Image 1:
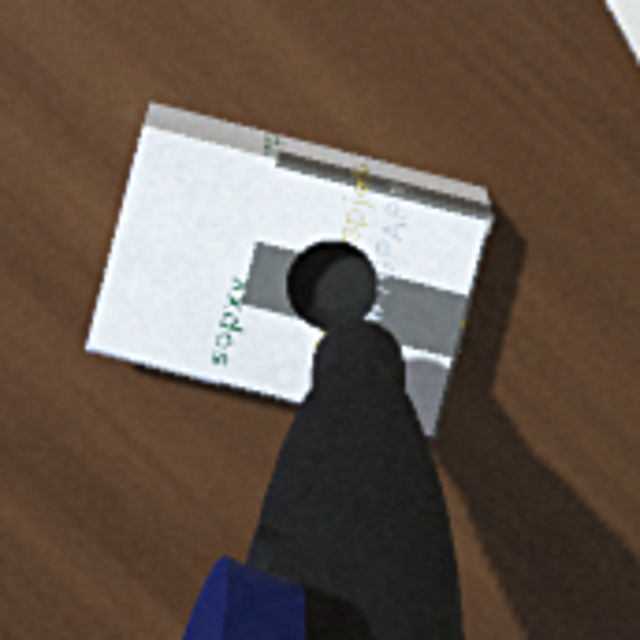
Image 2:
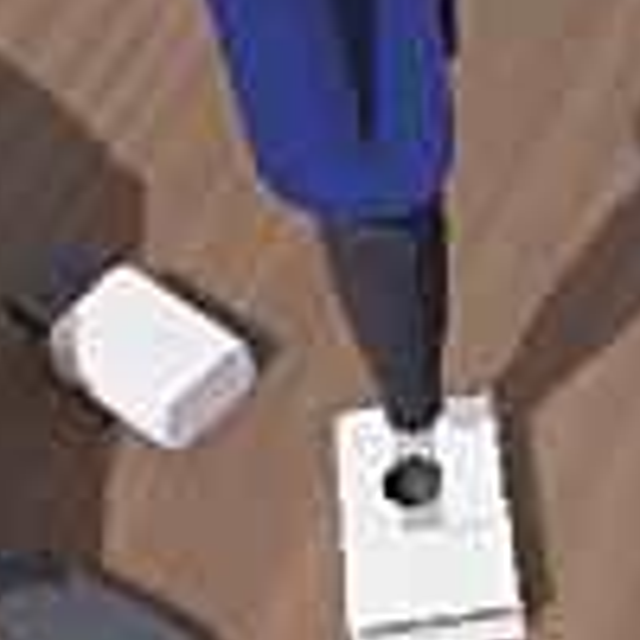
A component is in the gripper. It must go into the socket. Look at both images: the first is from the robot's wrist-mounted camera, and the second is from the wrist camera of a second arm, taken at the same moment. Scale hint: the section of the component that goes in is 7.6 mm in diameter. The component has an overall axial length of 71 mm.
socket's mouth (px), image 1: [332, 285]
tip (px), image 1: [358, 363]
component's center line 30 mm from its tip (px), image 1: [354, 551]
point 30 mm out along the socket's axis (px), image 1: [337, 432]
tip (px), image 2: [414, 409]
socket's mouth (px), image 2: [412, 481]
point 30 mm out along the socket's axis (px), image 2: [377, 331]
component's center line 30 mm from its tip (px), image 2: [387, 252]
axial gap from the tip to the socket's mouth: 11.2 mm
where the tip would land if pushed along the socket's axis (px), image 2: [426, 462]
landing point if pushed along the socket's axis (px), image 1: [355, 313]

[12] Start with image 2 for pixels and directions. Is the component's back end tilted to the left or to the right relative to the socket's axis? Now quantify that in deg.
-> right, 2°

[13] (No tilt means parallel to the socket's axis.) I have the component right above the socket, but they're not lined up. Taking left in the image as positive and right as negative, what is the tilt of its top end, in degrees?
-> -2°

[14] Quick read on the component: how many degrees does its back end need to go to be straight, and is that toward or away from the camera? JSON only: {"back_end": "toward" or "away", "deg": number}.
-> {"back_end": "away", "deg": 2}

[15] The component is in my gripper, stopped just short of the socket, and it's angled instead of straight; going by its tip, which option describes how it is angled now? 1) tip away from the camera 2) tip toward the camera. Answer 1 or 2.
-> 1

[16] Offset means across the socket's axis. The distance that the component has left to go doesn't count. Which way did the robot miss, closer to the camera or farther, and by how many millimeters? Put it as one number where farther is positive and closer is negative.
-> +2.3 mm
